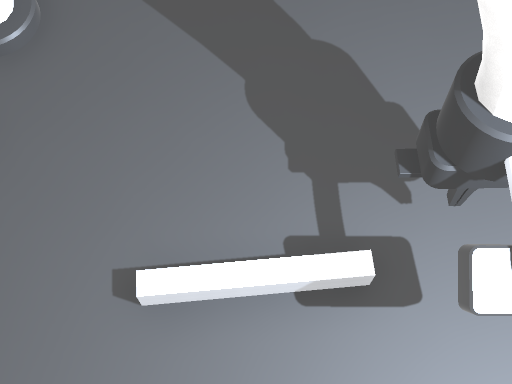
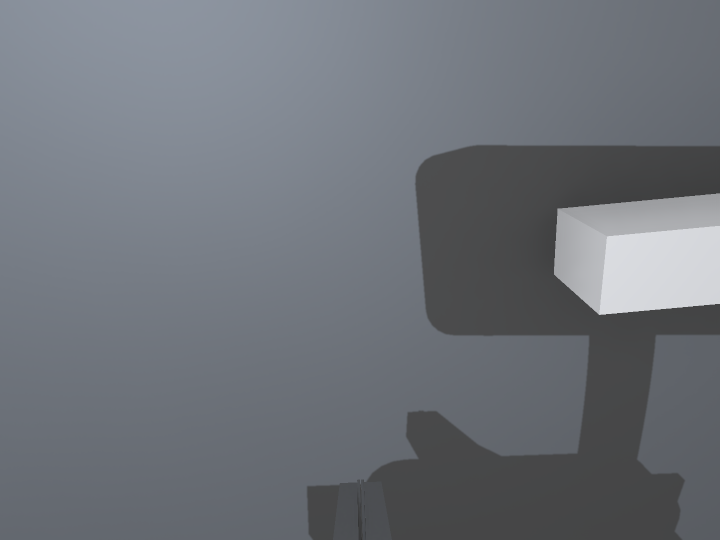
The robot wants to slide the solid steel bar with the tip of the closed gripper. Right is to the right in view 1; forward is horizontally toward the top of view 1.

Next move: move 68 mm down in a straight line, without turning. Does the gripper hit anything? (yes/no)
yes
